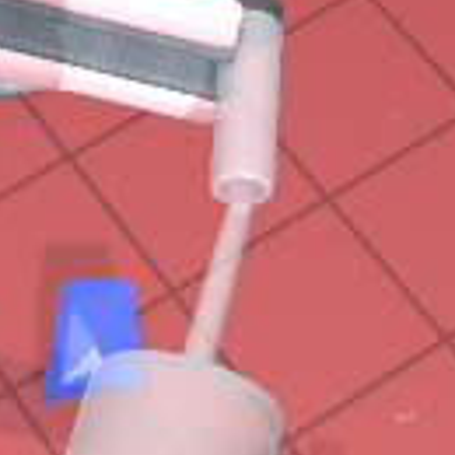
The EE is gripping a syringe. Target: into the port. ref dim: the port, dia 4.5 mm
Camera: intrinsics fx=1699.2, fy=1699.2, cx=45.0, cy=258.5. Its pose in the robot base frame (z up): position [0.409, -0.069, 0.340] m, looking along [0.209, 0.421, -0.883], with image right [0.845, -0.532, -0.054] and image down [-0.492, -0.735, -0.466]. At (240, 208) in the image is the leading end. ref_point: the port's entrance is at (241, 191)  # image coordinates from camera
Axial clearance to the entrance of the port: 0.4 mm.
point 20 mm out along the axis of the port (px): (231, 354)
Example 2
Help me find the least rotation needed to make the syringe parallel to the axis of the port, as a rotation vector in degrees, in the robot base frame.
[1, 0, 10]
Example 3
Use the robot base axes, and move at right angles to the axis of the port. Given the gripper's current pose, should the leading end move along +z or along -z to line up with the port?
+z
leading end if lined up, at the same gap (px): (241, 195)
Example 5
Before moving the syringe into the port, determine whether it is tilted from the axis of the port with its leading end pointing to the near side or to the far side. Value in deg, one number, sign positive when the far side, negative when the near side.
1
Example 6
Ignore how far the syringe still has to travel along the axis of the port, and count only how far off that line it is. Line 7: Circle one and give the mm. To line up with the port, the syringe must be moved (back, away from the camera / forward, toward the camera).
Forward, toward the camera, 3.0 mm
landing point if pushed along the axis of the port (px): (240, 205)
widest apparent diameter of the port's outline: 41 px
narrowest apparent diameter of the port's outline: 21 px
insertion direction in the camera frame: [0.11, -0.88, 0.47]
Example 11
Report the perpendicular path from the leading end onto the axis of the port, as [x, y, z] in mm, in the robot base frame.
[0.0, 0.0, 3.0]
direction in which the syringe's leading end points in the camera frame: [0.29, -0.84, 0.45]
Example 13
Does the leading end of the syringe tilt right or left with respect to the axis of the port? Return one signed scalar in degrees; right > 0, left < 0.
10
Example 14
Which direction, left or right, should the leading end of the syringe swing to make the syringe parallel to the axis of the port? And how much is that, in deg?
10° left
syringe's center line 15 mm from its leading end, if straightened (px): (233, 327)
